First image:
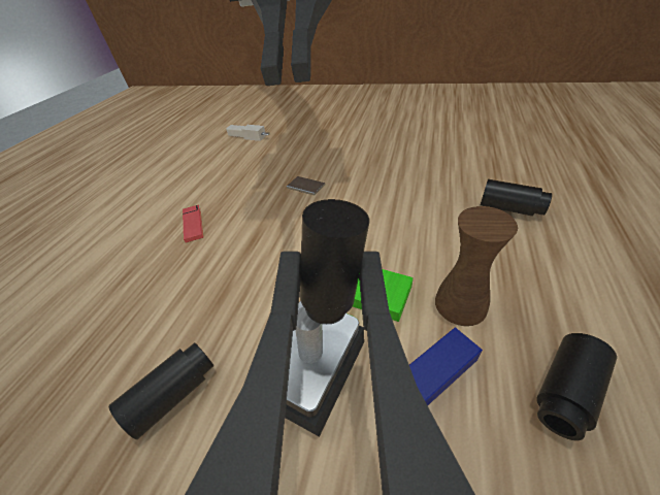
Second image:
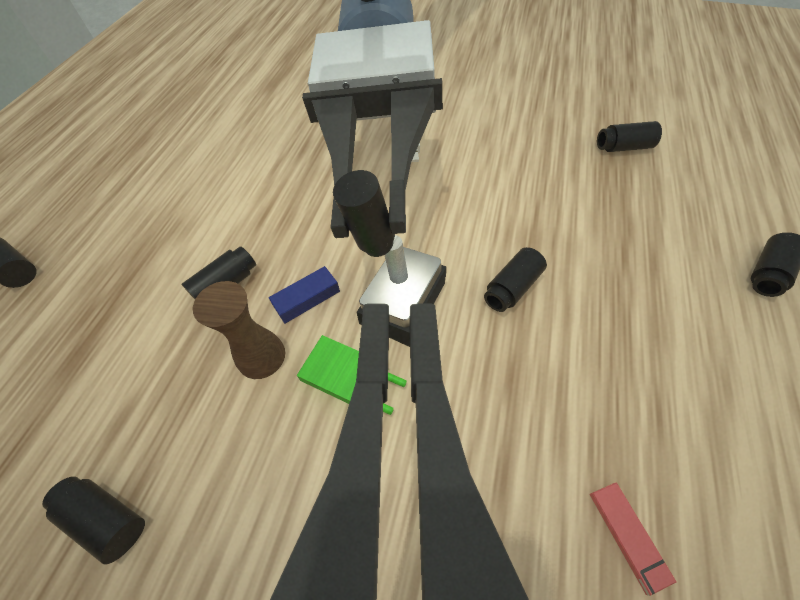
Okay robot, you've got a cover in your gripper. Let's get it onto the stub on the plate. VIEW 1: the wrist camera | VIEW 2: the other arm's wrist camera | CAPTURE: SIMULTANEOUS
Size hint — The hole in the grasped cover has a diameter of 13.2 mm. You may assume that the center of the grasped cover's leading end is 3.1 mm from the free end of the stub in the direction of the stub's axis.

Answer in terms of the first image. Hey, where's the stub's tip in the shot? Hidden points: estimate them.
(308, 317)
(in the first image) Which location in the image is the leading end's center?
(325, 307)
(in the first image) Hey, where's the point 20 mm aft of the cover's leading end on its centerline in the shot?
(329, 276)
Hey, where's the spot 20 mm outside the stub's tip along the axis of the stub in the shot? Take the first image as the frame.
(306, 292)
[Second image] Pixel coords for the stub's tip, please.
(392, 242)
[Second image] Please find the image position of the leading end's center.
(378, 244)
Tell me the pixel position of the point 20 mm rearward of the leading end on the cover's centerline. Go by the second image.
(370, 224)
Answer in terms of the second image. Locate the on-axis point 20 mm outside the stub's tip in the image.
(387, 219)
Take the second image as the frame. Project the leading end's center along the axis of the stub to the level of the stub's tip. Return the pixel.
(379, 247)
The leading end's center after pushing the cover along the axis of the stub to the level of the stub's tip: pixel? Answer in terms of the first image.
(325, 311)
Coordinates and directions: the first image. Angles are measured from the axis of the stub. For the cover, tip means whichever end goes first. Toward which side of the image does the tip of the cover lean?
Left
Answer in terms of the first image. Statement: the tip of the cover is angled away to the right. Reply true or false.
false
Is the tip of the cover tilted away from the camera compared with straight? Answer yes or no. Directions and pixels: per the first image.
no
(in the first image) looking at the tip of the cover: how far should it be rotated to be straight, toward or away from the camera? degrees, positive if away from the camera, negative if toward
+7°
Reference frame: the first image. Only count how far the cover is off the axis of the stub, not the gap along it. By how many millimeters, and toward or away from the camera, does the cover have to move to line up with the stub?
2.9 mm toward the camera.
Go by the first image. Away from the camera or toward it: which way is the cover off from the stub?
away
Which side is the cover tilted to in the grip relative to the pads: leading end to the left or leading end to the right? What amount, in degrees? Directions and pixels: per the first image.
5° left
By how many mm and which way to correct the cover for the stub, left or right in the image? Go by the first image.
8.1 mm left
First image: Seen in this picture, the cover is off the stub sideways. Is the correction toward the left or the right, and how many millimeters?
Toward the left, 8.1 mm
